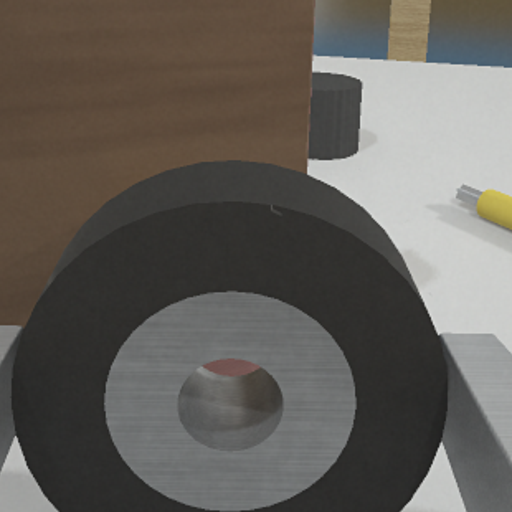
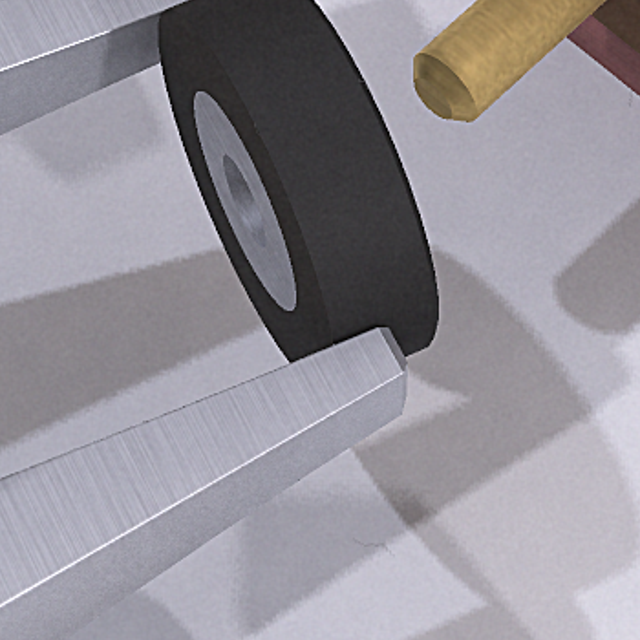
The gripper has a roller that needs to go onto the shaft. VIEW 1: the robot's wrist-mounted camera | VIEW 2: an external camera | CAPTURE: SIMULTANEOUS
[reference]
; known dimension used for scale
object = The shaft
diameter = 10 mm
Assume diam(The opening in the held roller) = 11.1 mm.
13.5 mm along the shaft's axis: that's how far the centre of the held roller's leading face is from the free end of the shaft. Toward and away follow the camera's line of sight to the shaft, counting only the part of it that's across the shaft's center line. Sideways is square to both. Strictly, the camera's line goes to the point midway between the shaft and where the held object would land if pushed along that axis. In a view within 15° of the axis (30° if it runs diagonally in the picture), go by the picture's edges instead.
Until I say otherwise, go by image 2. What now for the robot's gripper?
Swing the roller's tail end 18° down in the image and 7° toward the camera, pivoting on its leading end. Shift the roller 1.5 mm down in the image and 3.4 mm away from the camera. Then push it straight on.
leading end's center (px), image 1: (232, 336)
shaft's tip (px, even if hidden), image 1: (200, 307)
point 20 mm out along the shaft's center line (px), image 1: (250, 395)
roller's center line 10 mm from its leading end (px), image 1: (230, 388)
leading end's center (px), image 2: (349, 156)
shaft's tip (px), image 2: (432, 98)
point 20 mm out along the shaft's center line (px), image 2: (309, 210)
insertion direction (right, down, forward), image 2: [0.69, -0.61, 0.39]
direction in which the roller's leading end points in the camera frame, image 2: [0.89, -0.37, 0.25]
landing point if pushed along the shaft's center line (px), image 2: (432, 81)
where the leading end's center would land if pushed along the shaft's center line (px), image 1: (200, 283)
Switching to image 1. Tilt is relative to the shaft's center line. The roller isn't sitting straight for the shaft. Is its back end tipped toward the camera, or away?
Toward
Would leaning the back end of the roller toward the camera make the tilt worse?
Yes
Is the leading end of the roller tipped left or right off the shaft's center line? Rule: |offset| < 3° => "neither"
right
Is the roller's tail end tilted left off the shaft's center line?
yes
